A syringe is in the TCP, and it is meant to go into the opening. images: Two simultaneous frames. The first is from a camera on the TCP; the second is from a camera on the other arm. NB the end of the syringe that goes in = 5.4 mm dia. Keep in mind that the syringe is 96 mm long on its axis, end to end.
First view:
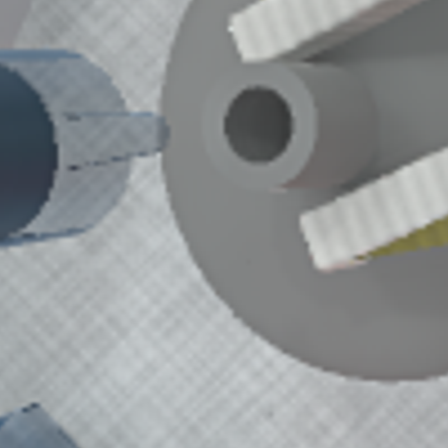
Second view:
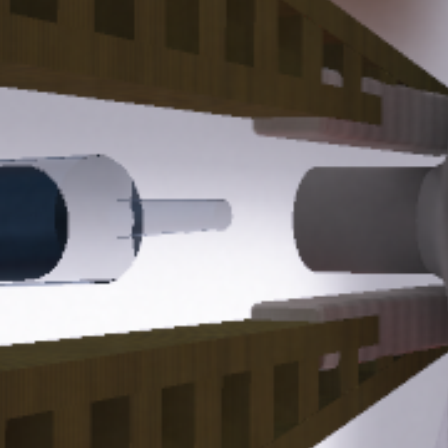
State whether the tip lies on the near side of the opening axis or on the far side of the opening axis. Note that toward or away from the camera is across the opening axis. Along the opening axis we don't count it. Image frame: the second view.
far side

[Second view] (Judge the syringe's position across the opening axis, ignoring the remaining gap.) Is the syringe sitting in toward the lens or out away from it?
out

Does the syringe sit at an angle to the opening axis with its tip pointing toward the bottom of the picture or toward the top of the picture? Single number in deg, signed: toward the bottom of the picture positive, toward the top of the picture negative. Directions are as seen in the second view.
-3

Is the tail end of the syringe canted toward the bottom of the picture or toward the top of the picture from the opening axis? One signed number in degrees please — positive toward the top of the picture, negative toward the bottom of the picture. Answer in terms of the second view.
-3

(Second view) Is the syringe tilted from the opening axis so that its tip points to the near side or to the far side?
near side
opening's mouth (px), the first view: (258, 125)
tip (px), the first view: (152, 133)
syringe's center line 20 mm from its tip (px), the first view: (42, 144)
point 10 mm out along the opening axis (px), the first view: (214, 124)
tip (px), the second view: (223, 214)
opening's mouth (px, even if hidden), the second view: (318, 219)
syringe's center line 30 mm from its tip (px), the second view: (25, 222)
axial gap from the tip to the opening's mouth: 15.8 mm
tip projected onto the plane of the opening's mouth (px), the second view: (332, 215)
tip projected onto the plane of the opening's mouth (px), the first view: (225, 134)

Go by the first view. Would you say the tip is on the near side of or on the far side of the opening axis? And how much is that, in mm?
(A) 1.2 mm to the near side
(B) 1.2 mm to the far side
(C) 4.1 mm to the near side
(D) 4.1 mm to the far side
D

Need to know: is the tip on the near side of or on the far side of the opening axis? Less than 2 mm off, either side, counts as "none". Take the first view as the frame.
far side
